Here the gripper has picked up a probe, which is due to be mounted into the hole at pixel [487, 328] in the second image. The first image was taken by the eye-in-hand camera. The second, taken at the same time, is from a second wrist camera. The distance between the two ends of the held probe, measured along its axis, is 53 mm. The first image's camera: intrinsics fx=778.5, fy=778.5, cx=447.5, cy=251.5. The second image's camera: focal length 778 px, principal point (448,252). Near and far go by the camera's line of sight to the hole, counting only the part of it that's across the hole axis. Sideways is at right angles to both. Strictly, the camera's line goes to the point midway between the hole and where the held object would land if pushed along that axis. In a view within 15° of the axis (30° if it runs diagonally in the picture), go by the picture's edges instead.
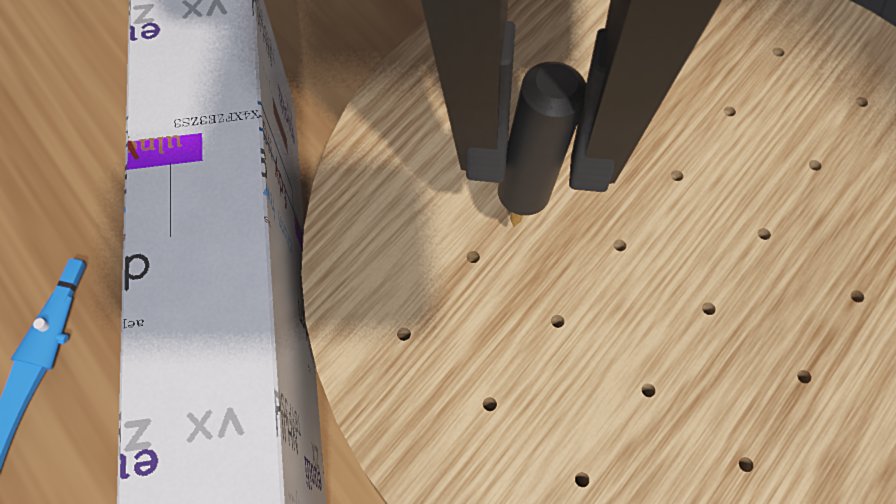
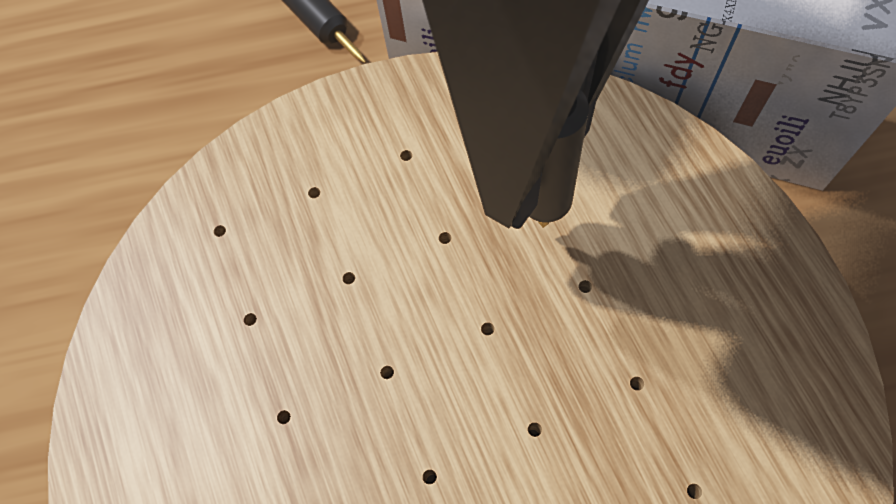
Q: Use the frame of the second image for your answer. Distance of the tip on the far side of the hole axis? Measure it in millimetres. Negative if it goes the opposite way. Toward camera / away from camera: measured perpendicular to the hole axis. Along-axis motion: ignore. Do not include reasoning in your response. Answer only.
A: 22.2

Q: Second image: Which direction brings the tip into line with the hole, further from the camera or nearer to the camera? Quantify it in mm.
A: 22.2 mm nearer

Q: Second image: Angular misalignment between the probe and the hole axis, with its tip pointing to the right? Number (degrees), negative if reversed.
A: 1

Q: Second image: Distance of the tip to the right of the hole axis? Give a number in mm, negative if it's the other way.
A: 10.5

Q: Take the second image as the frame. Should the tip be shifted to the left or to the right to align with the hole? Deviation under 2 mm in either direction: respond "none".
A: Left

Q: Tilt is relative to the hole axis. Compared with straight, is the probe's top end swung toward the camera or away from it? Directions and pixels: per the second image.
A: The top end is swung toward the camera.

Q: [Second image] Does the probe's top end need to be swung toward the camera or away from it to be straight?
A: The top end needs to be swung away from the camera.

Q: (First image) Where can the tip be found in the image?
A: (513,226)

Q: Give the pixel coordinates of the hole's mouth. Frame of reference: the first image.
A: (619,245)

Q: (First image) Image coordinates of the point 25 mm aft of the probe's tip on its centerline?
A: (530,169)

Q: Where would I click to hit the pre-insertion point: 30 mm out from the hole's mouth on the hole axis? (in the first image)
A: (653,180)

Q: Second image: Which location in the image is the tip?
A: (543,227)

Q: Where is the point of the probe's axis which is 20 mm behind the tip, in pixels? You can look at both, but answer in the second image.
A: (546,189)

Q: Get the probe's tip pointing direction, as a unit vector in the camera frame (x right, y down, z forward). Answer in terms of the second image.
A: [0.08, 0.34, 0.94]

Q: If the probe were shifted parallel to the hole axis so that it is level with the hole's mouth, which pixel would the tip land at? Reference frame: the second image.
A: (541,238)

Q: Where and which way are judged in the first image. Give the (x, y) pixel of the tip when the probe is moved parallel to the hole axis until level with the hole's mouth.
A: (511,238)
